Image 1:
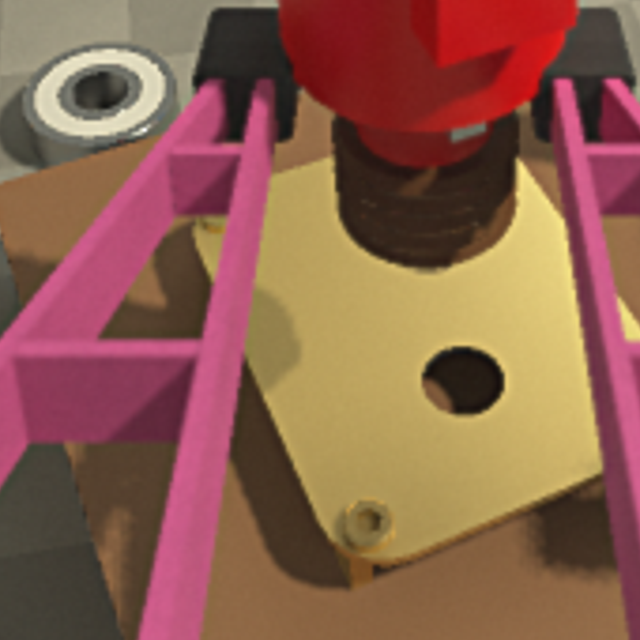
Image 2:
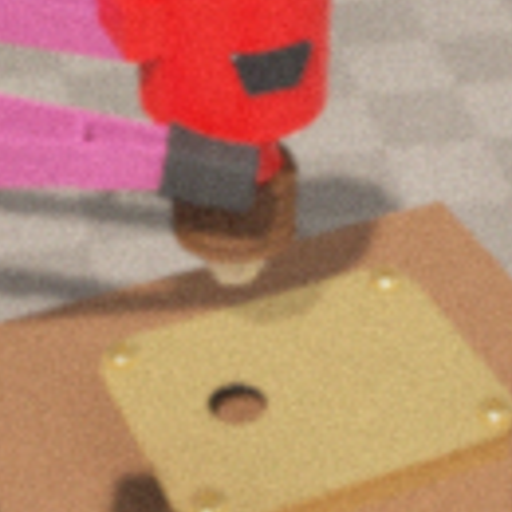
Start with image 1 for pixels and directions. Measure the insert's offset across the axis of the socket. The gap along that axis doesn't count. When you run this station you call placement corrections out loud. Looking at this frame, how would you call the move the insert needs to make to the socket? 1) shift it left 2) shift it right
2
